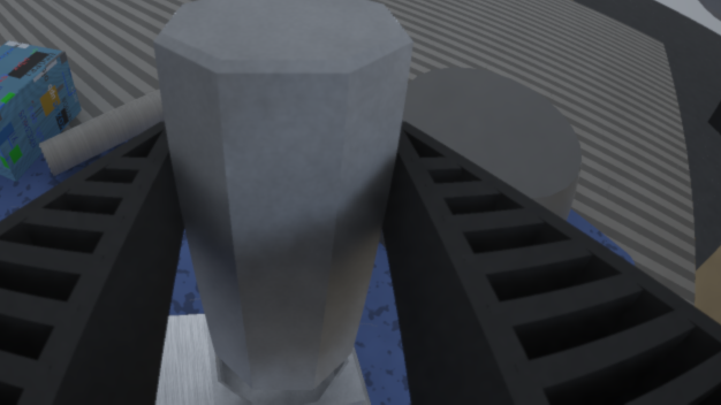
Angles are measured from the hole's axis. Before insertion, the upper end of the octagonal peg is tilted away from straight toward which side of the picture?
Left
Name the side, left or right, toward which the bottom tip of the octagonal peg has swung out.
right
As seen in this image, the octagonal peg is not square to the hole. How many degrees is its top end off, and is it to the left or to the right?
3 degrees, to the left
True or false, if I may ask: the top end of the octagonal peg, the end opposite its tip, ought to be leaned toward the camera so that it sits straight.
True
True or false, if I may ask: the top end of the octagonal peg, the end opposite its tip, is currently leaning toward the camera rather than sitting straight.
False
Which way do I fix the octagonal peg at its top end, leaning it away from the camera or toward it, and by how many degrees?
Toward the camera, 8°
